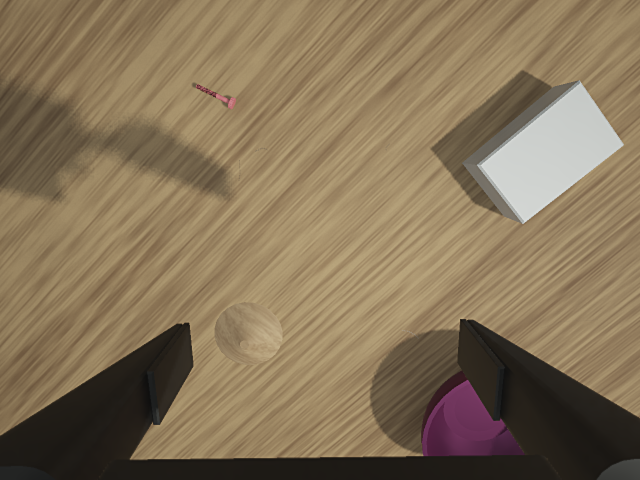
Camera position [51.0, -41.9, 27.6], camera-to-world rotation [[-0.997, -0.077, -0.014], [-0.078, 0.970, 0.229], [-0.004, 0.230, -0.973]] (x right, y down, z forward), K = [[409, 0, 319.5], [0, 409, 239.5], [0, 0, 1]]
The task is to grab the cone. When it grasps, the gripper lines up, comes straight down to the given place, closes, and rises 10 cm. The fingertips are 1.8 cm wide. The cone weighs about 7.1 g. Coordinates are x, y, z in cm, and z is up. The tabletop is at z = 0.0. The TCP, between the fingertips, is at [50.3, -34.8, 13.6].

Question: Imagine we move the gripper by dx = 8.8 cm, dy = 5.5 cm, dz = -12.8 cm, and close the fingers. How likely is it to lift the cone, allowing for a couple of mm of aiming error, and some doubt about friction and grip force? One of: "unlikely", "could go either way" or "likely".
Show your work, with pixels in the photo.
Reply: Open fingertips: [122, 319] and [262, 317]
Their height above the table: 0.8 cm
Way in: clear.
The fingers overlap it by 0.4 cm from their tips.
They meet a corner or a slope.
That's too steep for friction to hold.
Answer: unlikely
